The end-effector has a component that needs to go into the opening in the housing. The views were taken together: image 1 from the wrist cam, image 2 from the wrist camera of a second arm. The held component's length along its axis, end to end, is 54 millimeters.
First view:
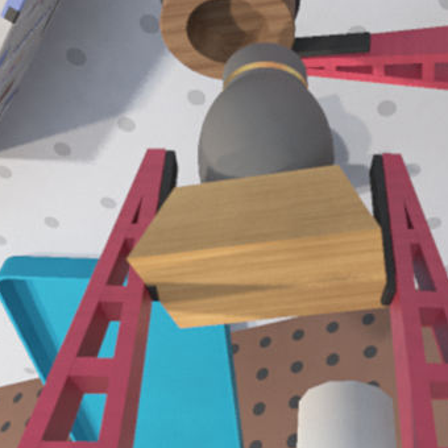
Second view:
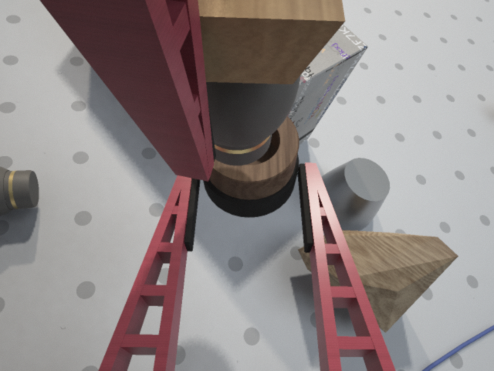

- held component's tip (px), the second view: x=236, y=137
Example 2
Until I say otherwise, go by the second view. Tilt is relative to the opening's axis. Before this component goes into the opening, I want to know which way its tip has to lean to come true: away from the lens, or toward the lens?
Toward the lens
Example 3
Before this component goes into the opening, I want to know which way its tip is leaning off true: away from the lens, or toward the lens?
Away from the lens
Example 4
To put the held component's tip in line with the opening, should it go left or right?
right
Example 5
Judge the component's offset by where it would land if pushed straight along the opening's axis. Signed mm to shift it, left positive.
-3.9 mm
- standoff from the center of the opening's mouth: 12.2 mm
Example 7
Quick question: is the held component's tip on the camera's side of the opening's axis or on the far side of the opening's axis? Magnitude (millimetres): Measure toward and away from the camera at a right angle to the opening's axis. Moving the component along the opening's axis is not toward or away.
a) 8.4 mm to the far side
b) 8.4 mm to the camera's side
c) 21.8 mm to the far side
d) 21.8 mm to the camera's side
b
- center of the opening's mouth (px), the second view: x=249, y=139
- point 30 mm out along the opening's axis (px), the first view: x=220, y=127
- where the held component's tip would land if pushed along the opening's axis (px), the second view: x=237, y=161
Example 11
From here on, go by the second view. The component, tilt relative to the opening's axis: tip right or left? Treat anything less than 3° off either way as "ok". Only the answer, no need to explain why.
ok
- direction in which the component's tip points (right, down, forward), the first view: [-0.02, -0.81, 0.59]
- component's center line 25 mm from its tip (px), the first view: x=266, y=158
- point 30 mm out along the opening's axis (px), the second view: x=250, y=66
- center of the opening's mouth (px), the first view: x=227, y=32
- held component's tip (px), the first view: x=265, y=74
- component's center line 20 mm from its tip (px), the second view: x=236, y=87
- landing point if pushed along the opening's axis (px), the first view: x=266, y=38
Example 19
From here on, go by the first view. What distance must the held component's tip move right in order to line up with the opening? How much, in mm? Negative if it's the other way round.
-9.2
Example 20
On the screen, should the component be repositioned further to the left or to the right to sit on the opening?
It should be repositioned further to the left.
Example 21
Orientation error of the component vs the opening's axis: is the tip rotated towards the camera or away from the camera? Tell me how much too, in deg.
2° away
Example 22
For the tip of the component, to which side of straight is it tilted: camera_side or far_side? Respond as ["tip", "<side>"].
["tip", "far_side"]
